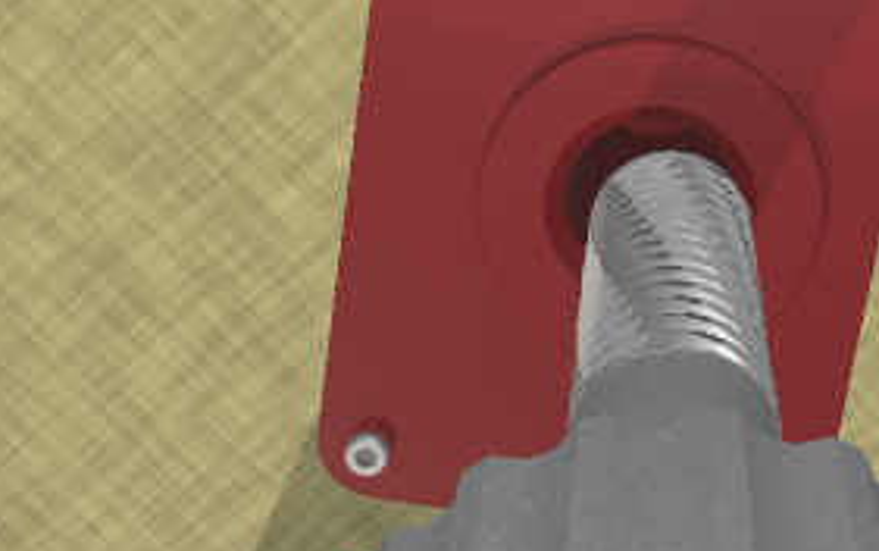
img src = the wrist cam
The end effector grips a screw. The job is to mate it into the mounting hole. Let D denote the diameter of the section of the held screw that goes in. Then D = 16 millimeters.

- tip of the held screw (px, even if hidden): (669, 221)
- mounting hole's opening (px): (650, 208)
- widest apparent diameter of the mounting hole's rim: 174 px
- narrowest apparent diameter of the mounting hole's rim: 162 px
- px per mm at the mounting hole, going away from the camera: 9.4
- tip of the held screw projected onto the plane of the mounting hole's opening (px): (669, 214)
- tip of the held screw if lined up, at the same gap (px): (650, 215)
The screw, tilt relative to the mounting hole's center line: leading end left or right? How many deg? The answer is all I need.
left, 1 degree
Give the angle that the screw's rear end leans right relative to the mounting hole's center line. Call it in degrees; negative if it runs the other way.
1
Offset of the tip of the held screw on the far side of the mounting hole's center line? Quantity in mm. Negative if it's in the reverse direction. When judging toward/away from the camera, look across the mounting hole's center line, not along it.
0.6
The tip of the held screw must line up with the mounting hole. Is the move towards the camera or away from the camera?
towards
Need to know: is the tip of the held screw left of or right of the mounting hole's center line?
right
